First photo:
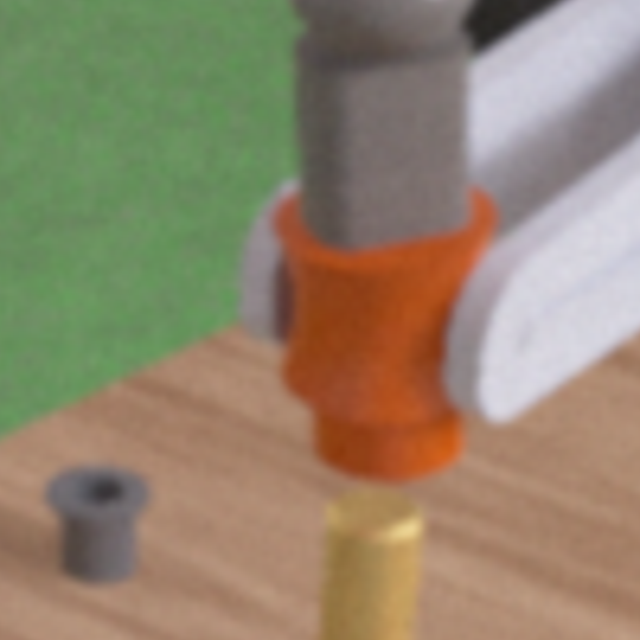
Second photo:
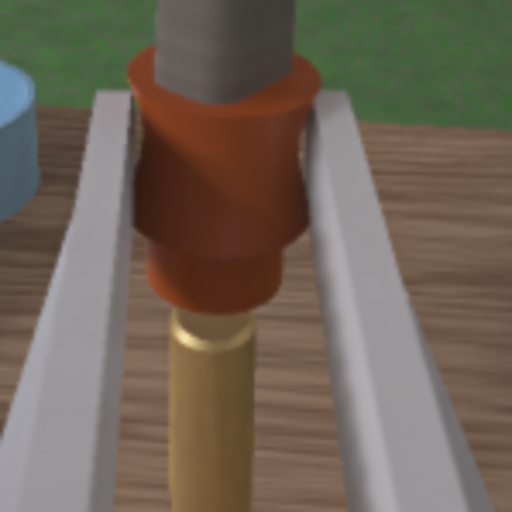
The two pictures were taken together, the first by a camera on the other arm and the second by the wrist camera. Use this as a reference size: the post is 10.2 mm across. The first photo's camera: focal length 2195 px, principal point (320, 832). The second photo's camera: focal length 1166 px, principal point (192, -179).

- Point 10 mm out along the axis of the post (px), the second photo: (213, 243)
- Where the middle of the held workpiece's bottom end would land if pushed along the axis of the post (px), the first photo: (383, 502)
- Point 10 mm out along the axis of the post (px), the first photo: (382, 422)
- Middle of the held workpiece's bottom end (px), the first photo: (388, 443)
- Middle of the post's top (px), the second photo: (213, 314)

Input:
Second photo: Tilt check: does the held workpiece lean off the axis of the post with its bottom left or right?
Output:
Left

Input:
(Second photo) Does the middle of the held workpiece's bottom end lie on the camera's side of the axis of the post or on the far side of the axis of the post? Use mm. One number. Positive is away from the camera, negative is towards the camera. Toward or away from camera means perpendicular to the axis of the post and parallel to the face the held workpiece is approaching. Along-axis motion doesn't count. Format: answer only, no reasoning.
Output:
-2
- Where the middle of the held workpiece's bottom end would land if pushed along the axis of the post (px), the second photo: (213, 324)
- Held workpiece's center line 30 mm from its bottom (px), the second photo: (226, 28)
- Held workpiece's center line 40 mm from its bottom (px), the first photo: (381, 60)
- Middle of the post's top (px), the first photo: (375, 508)
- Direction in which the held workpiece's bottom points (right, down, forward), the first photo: [0.04, 0.75, 0.66]
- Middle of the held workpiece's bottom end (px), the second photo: (213, 274)

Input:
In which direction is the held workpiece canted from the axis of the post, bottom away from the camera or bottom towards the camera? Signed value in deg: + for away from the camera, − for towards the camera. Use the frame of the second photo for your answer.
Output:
-5.8

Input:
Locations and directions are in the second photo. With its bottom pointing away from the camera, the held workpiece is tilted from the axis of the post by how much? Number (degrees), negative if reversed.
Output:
-5.8

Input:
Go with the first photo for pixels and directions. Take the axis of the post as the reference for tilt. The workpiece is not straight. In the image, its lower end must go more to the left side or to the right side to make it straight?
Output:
left

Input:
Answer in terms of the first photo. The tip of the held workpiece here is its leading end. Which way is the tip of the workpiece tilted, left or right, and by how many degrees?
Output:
Right, 5.0 degrees
